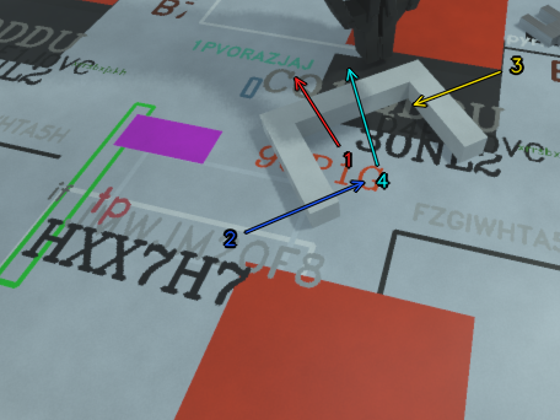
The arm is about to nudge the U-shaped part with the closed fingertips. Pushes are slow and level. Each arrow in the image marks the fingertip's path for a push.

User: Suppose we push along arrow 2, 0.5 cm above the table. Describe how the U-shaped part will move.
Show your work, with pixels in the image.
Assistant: The push goes from (245, 232) to (362, 182).
In the image, it goes mostly right.
The center of mass is at (363, 122).
The push's line passes below the center of mass.
Pushing right, below the center of mass, turns it counterclockwise.
Answer: It slides, and turns counterclockwise by about 20° (seen from above).
